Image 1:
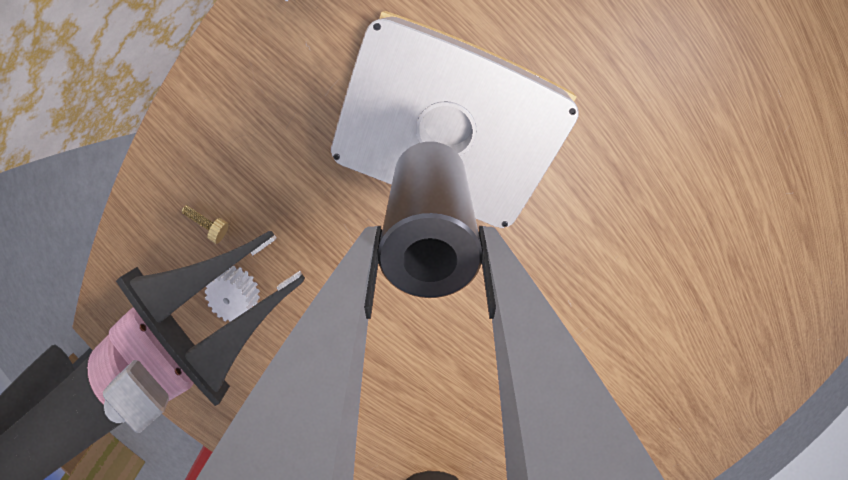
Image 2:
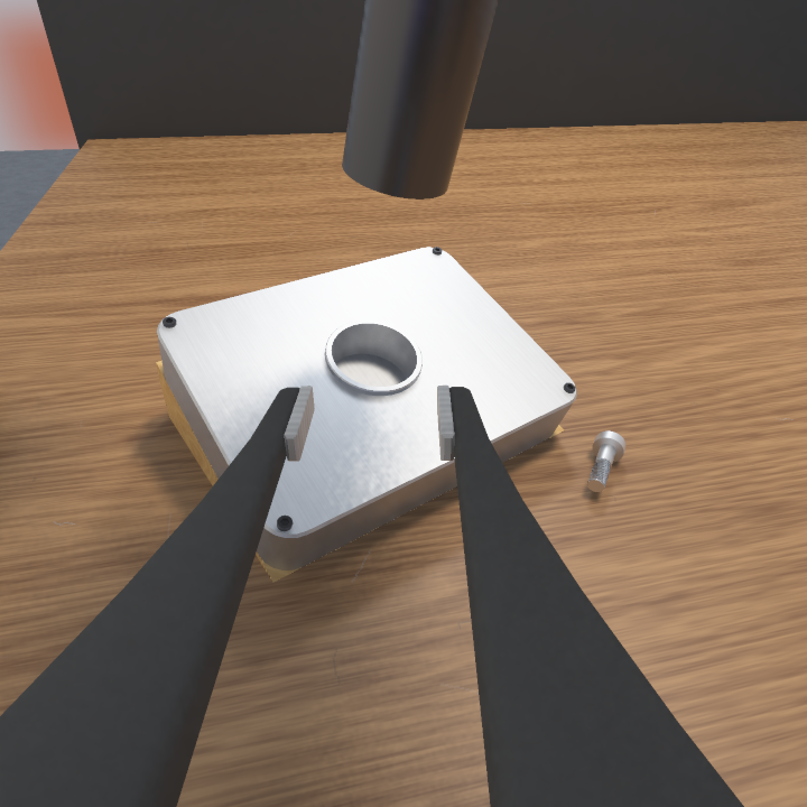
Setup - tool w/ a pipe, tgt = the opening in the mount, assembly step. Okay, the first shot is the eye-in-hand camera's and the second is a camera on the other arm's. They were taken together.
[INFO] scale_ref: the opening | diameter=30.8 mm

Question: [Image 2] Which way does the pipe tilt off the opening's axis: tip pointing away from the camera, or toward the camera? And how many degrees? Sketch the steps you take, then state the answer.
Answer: Tip at (395, 174)
30 mm back along its center line: (421, 50)
If it were straight, that would be at (419, 56)
The difference has a component of 7.1 px away from the camera
At about 1.62 px/mm, that's 7.1 / 1.62 = 4.4 mm
Its back end leans asin(4.4 / 30) = 8° that way, so its tip points toward the camera
Answer: 8° toward
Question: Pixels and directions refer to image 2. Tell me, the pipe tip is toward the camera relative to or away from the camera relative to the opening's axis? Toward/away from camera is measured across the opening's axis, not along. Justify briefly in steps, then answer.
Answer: Image 2: tip at (395, 174), opening at (374, 353)
Image 1: tip at (430, 175), opening at (445, 131)
Let g be the gap along the axis, d the offset away from image 2's camera, and s the offset to the right in image 2
s ≈ -5.3 mm
In image 2 it looks 48.4 mm out along the axis: 0.7 g + 0.71 d + 0.01 s = 48.4
In image 1 it looks 19.1 mm out along the axis: 0.36 g - 0.61 d + 0.7 s = 19.1
Solving: g = 67.0 mm, d = 2.2 mm
Answer: away
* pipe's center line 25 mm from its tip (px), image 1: (430, 203)
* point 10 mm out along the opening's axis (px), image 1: (444, 137)
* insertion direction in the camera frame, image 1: [0.13, -0.60, 0.79]
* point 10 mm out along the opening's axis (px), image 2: (379, 333)
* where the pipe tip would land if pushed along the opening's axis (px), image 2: (361, 345)
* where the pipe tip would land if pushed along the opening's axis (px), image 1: (445, 121)
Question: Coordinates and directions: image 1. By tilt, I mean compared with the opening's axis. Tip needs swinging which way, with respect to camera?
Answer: Toward the camera.
